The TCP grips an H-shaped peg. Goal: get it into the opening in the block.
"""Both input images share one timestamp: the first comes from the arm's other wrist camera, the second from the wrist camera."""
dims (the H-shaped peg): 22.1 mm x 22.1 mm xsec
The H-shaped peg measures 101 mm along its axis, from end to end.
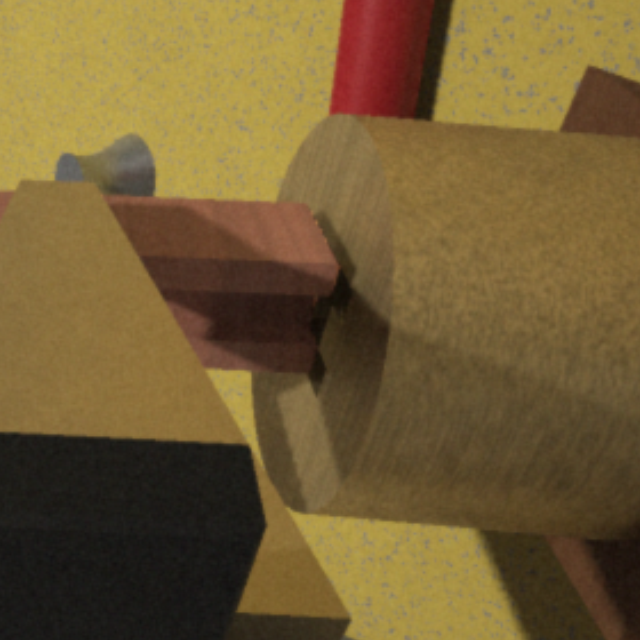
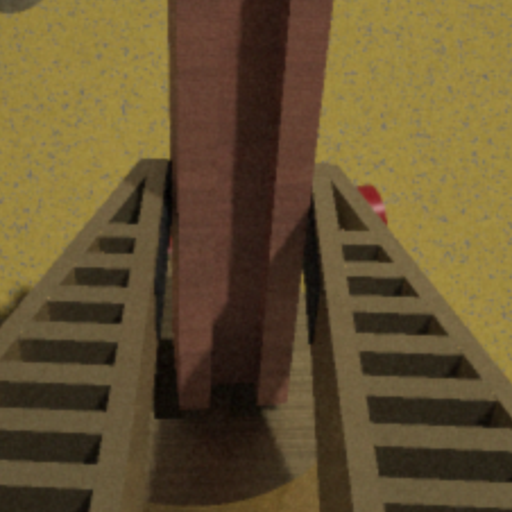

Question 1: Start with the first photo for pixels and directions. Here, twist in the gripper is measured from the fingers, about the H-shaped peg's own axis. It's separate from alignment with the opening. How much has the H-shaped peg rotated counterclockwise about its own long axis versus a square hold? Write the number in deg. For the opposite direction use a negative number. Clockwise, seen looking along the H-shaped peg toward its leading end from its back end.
7
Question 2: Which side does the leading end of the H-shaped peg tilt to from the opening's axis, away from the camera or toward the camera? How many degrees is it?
1 degree toward
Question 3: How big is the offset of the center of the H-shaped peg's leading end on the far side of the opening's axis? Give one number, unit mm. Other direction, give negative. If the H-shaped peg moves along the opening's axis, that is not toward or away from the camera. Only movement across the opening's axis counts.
-2.7
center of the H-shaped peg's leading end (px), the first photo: (310, 287)
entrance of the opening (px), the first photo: (318, 311)
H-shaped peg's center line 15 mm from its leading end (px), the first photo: (225, 283)
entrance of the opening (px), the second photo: (203, 376)
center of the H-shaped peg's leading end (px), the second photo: (227, 367)
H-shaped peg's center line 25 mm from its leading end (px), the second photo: (231, 283)
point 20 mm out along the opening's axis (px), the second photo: (209, 310)
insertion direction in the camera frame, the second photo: [-0.04, 0.76, 0.65]
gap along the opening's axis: 2.7 mm
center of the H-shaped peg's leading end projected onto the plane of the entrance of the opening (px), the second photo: (226, 376)
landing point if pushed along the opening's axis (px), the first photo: (325, 288)
